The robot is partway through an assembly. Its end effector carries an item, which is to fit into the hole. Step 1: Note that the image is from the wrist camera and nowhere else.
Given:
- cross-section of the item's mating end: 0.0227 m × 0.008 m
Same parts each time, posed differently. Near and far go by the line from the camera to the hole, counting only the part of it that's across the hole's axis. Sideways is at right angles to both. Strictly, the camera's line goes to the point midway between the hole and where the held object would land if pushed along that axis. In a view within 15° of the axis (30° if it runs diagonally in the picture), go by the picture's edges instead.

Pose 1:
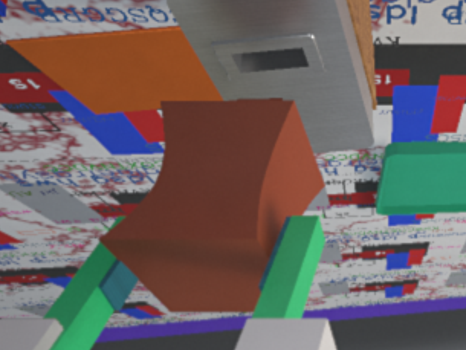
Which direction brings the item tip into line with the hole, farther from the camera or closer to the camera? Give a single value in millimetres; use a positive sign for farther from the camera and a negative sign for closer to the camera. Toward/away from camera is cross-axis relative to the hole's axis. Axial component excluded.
-4.3
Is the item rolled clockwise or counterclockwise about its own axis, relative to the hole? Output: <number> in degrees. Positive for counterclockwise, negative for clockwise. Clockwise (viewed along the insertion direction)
0
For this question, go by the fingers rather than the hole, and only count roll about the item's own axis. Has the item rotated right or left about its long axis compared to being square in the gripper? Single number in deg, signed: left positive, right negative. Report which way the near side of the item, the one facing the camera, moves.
0
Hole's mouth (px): (271, 60)
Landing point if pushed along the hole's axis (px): (265, 68)

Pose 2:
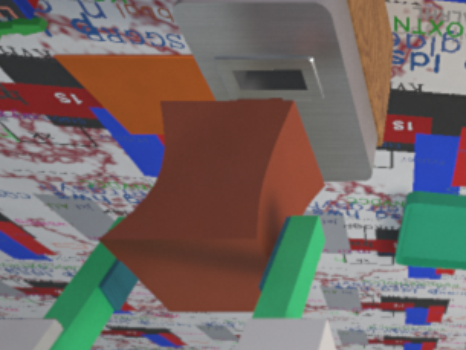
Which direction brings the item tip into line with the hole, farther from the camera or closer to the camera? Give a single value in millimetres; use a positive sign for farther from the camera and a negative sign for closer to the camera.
0.0
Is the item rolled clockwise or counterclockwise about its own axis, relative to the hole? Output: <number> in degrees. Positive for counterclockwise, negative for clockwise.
0
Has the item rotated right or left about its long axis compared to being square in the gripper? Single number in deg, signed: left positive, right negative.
0
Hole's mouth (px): (270, 80)
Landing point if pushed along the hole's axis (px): (270, 80)

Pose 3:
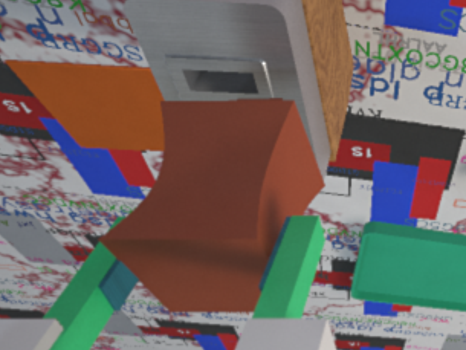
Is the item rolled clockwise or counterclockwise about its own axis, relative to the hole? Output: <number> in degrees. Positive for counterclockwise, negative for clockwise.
4
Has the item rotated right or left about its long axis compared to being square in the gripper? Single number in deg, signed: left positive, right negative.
0
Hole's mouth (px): (221, 82)
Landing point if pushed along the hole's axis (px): (271, 82)

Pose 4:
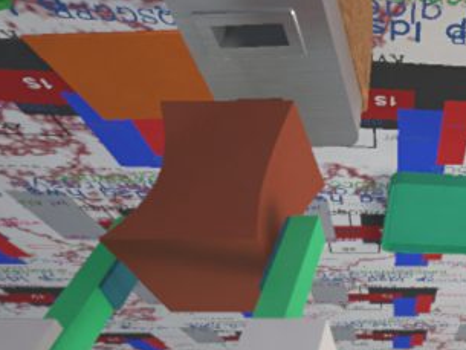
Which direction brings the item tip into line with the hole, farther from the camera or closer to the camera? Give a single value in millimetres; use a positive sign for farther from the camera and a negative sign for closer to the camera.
-8.5
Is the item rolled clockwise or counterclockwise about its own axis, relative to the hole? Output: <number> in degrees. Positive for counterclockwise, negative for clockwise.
0
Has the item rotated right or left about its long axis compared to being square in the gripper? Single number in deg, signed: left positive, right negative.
0
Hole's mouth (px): (250, 36)
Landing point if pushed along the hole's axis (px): (272, 64)

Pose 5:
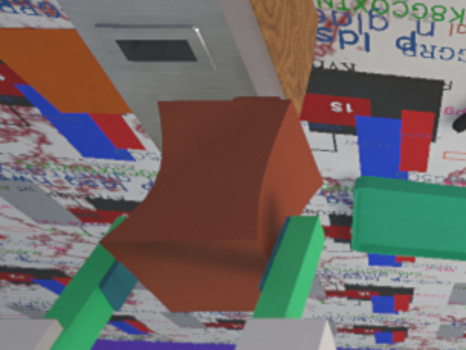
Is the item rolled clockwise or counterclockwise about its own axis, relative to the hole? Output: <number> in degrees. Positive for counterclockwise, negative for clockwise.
1
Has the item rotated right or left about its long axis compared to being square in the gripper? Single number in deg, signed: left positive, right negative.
0
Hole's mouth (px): (157, 50)
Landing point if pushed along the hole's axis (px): (268, 74)

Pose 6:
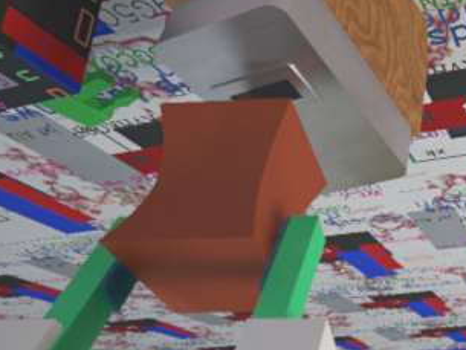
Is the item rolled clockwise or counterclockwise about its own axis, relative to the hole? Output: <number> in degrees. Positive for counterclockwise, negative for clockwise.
-18
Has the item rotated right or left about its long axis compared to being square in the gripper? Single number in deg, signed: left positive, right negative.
2
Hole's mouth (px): (266, 97)
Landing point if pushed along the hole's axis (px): (265, 96)

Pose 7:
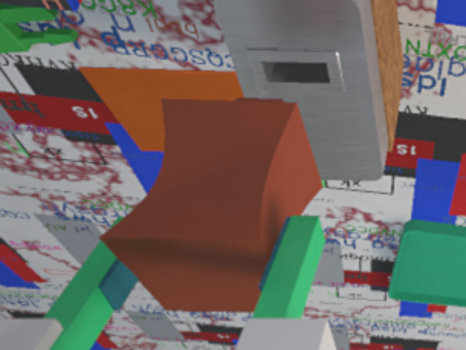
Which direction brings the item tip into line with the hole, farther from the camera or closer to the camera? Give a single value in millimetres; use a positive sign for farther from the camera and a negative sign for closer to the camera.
2.4
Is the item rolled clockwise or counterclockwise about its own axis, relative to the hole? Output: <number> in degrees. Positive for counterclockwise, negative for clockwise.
0
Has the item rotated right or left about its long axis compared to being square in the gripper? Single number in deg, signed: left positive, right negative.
-2
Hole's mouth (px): (296, 72)
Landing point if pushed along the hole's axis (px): (281, 59)

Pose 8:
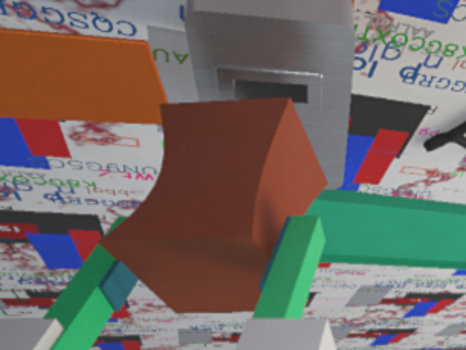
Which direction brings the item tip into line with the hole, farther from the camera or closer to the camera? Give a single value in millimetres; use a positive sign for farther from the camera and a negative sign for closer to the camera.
-0.8
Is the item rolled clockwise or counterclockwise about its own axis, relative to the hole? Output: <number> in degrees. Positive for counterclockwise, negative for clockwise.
18
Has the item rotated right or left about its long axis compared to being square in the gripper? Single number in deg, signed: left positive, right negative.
3
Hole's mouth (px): (271, 92)
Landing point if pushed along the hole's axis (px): (263, 93)
